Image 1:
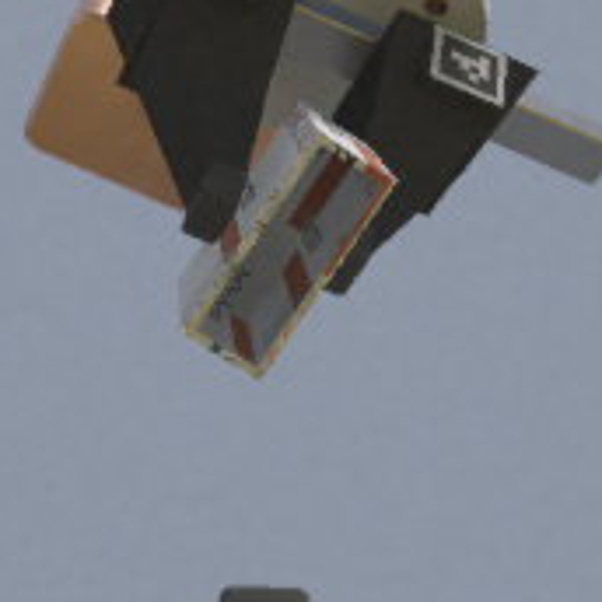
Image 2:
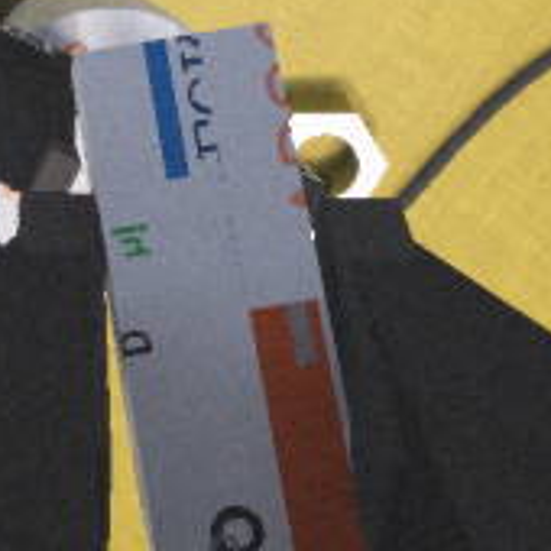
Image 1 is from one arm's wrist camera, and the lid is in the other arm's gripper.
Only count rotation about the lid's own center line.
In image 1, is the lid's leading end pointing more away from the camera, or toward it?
Toward
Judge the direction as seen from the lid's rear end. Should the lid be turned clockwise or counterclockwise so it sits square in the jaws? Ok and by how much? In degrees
10° clockwise
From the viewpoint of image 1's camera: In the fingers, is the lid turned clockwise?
Yes
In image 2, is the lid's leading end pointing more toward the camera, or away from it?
Away
